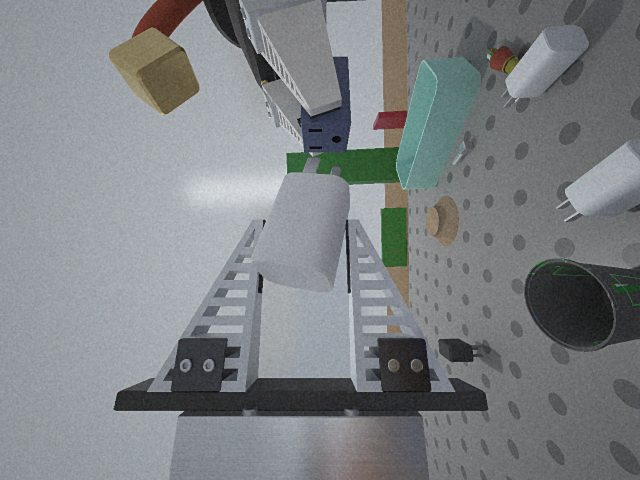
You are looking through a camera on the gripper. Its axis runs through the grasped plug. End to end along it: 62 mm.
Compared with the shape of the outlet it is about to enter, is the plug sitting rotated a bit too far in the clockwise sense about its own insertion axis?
No

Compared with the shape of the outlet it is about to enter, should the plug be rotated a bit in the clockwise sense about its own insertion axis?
Yes

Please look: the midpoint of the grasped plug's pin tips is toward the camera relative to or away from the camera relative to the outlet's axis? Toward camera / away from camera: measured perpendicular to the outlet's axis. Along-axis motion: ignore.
Away

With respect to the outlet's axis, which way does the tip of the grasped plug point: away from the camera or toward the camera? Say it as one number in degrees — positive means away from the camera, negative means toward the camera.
12.5

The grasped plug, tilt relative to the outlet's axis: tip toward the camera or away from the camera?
Away

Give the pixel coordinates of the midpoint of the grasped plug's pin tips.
(325, 168)

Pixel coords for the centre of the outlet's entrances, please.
(325, 139)

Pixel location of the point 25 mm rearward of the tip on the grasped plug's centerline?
(314, 205)

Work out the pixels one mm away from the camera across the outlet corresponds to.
1.4

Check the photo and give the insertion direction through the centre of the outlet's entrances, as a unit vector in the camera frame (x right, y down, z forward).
[0.00, -0.96, 0.29]

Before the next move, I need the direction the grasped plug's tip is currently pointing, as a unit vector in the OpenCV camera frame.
[0.22, -0.85, 0.47]

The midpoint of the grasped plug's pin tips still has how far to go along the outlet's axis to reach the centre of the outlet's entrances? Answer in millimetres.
14 mm

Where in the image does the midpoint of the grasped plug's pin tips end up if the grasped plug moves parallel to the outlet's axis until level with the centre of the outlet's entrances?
(325, 145)
